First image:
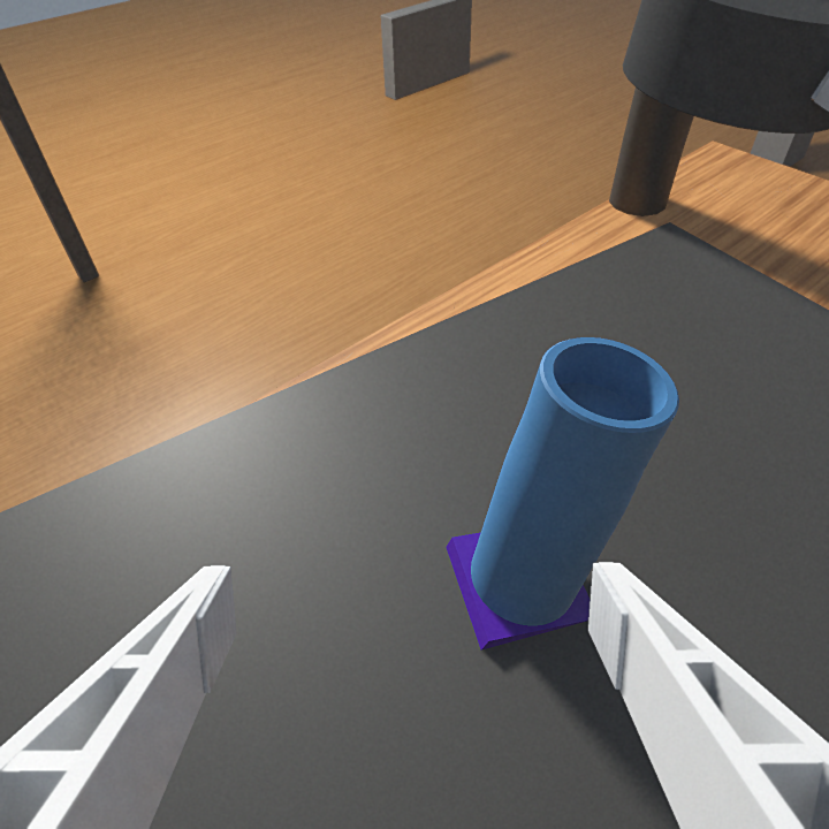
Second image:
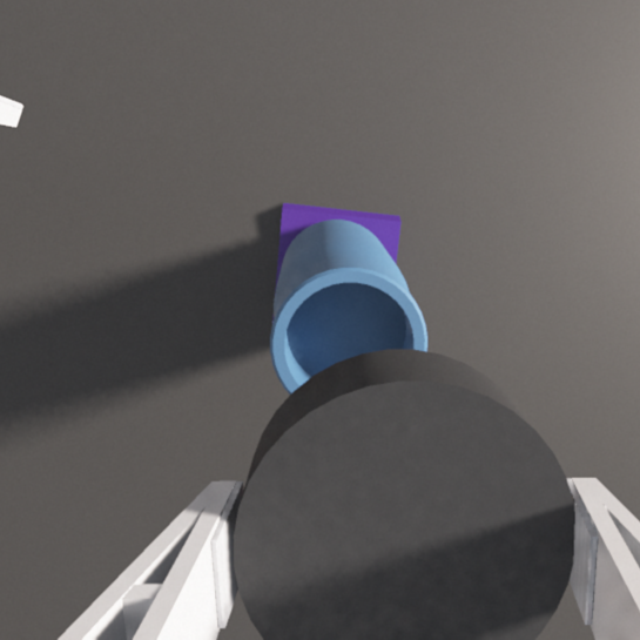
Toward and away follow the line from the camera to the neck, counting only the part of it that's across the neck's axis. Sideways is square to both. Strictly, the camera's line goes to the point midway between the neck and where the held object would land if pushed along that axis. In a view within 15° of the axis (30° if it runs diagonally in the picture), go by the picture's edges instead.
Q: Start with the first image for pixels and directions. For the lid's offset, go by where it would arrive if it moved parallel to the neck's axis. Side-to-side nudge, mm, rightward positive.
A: 2 mm
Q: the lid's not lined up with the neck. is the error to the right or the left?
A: to the left
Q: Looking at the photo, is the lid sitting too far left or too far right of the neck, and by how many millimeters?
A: Too far left, 2 mm
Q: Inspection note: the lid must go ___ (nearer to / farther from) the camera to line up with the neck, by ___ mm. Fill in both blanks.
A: Nearer to, 4 mm
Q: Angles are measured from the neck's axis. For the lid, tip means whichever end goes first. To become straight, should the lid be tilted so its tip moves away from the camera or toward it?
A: It should be tilted so its tip moves toward the camera.
